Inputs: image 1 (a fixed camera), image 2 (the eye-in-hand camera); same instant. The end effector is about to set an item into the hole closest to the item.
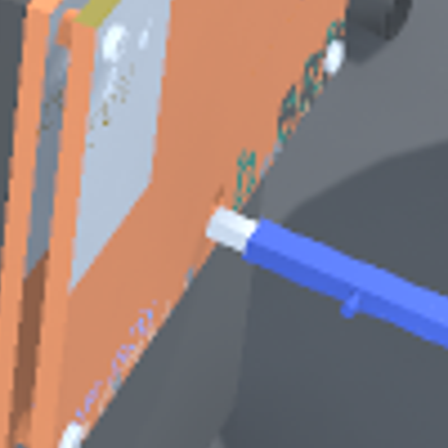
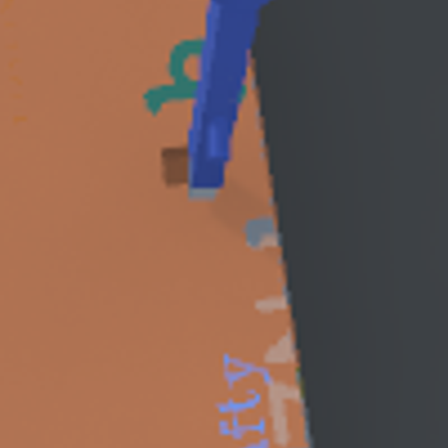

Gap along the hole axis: 0.3 mm
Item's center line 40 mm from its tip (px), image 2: (231, 17)
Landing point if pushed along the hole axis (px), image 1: (210, 220)
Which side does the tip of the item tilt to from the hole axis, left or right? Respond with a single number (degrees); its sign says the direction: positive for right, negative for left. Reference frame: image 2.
-6
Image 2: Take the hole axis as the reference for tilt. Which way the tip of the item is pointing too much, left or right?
It points too much to the left.
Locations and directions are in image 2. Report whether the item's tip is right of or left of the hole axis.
Right
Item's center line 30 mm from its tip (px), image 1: (400, 302)
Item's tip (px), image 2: (201, 183)
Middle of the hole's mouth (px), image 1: (218, 198)
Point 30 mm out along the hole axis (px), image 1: (410, 263)
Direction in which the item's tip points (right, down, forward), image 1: [-0.91, -0.35, 0.23]
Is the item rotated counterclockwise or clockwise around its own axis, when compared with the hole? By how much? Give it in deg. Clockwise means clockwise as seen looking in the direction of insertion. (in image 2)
Unclear from this view: somewhere between 27° clockwise and 5° counterclockwise. I'd look again from closer, or from another side.
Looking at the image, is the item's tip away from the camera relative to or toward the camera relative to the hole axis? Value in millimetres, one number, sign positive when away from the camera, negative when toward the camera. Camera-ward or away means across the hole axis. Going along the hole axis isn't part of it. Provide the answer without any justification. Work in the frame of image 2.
-2.5
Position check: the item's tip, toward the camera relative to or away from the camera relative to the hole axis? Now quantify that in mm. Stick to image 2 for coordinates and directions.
Toward, 2.5 mm
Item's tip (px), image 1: (212, 221)
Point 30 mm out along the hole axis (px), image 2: (164, 49)
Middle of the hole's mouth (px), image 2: (179, 165)
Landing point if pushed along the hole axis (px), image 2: (201, 184)
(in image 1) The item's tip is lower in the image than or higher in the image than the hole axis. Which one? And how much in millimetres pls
Lower, 3.3 mm
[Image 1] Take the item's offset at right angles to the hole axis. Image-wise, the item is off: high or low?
Low
